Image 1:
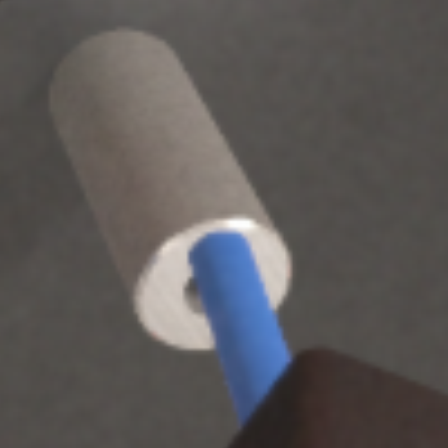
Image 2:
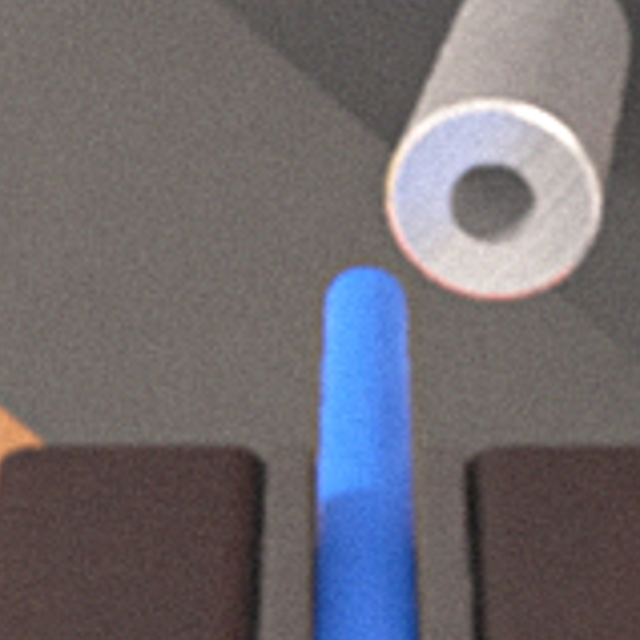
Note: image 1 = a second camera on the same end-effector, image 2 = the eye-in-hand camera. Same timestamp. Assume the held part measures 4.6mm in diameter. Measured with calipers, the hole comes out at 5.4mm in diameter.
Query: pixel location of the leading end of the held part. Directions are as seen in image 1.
[217, 249]
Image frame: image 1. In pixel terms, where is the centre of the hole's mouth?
[215, 289]
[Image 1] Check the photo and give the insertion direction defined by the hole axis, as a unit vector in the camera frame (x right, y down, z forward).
[-0.34, -0.61, 0.71]
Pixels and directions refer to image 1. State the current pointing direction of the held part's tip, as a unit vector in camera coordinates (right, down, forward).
[-0.27, -0.74, 0.62]
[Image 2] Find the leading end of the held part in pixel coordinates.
[366, 302]
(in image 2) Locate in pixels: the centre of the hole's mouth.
[491, 203]
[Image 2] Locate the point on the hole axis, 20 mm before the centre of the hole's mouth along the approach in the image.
[446, 351]
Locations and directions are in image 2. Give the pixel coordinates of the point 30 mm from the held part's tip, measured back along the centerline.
[366, 574]
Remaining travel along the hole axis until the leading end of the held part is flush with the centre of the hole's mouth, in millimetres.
5.2 mm
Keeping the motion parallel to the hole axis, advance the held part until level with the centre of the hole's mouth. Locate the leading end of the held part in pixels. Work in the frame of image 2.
[380, 266]
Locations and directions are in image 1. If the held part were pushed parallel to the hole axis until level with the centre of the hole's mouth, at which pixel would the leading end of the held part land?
[197, 209]
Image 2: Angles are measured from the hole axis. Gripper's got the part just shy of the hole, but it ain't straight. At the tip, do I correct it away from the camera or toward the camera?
Toward
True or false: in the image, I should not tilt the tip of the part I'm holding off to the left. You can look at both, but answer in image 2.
True
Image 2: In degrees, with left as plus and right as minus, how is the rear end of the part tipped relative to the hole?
-9°
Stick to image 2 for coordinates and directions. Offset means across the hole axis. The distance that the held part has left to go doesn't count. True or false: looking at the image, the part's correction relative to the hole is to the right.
True
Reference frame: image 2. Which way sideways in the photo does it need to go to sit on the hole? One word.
right
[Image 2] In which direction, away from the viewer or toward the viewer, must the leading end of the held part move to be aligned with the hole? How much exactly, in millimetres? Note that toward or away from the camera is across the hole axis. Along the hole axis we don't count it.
toward, 6.5 mm
